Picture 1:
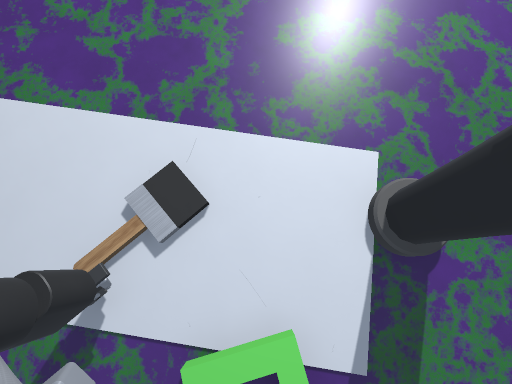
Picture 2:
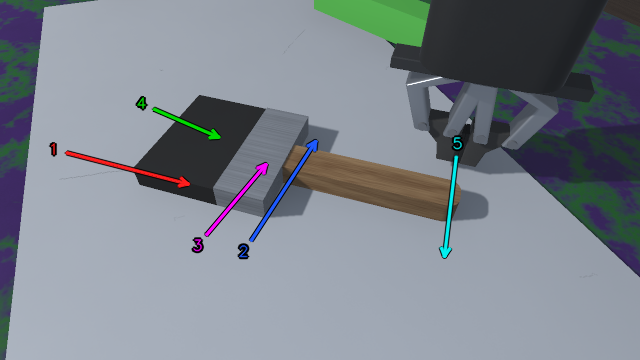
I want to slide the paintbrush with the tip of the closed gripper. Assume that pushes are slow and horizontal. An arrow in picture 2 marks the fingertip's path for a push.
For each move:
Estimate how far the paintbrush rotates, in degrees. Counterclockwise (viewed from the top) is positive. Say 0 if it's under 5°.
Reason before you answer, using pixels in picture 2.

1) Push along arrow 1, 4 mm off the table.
Center of mass: [270, 159]
Path: [67, 152] to [187, 184]
Looking along the push, its line passes 29 mm right of the center of mass.
Pushing on the right turns it counterclockwise.
Answer: 14
